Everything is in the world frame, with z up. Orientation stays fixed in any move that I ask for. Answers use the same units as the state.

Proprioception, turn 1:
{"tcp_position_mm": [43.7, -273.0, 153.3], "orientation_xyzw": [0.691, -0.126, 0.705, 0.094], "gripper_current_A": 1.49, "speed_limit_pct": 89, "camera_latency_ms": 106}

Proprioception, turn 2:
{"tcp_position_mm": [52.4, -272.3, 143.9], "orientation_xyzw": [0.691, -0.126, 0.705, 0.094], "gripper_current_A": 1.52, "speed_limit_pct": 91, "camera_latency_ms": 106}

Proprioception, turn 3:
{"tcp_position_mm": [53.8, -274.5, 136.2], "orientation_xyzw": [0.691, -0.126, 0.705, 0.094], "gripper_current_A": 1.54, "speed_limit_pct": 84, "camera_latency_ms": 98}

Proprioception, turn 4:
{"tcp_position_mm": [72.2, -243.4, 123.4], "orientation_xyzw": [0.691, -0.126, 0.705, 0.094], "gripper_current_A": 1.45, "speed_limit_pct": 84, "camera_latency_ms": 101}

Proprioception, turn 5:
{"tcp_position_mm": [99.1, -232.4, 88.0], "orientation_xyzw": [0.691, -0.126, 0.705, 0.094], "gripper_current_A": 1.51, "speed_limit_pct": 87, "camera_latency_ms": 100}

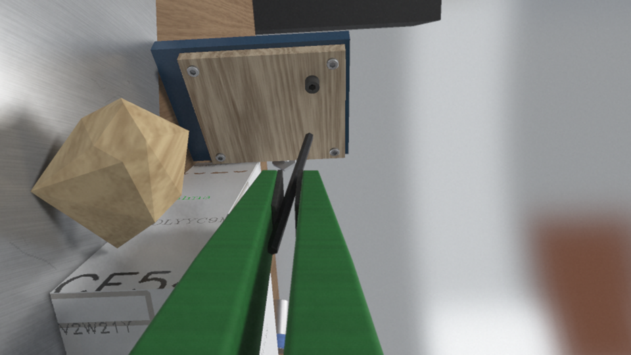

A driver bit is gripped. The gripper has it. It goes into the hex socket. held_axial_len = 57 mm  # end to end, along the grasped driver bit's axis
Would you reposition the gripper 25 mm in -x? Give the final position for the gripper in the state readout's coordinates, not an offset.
[74.1, -232.4, 88.0]
